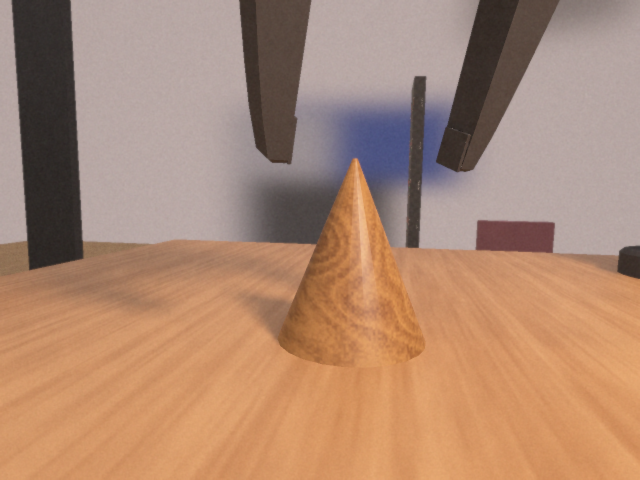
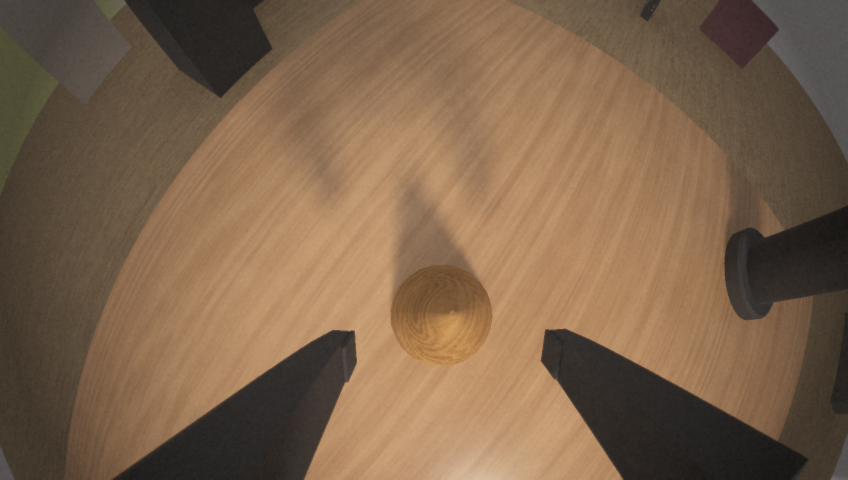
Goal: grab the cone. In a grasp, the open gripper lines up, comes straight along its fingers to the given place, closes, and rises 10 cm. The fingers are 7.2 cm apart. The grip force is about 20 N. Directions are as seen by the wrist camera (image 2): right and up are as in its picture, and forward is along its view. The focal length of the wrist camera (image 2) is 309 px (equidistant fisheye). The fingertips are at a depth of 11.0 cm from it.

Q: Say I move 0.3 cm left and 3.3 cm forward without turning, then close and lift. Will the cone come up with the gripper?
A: Yes

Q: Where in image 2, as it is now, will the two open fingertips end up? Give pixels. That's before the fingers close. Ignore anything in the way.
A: (365, 323) and (513, 323)
